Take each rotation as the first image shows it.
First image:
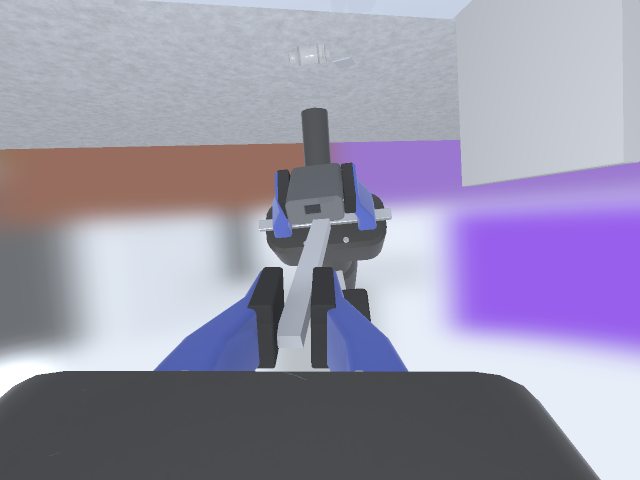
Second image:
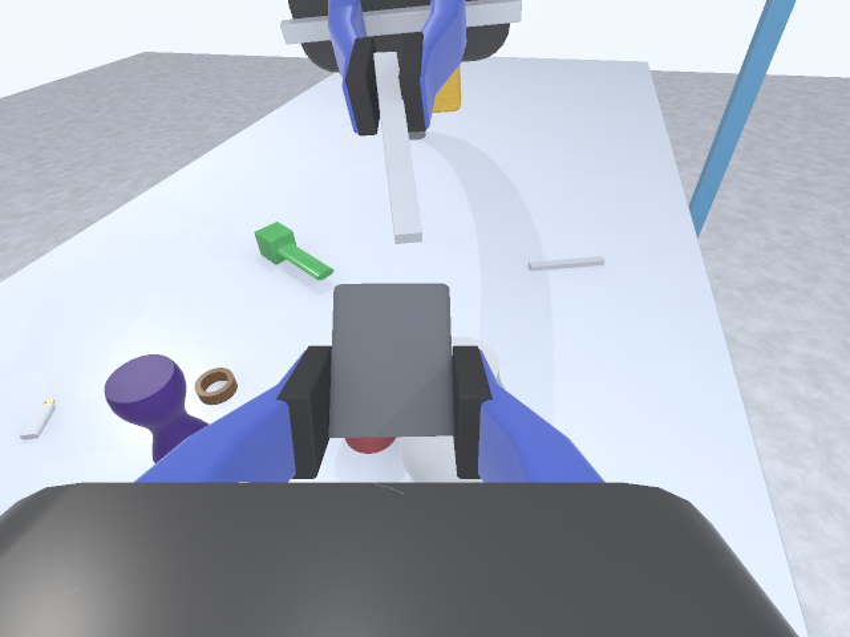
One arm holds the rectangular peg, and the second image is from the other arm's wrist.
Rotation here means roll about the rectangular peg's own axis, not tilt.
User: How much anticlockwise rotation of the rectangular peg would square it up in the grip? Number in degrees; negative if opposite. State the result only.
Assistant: -8
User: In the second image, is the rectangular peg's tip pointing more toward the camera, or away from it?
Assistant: Toward
